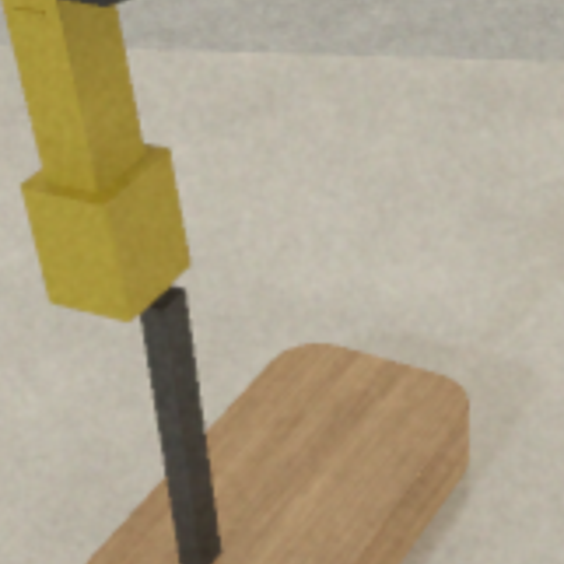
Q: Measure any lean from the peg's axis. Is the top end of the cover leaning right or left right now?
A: Left

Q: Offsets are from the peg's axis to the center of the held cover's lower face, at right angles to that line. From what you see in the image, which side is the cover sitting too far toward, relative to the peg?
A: The left

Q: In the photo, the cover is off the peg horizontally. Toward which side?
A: The left side
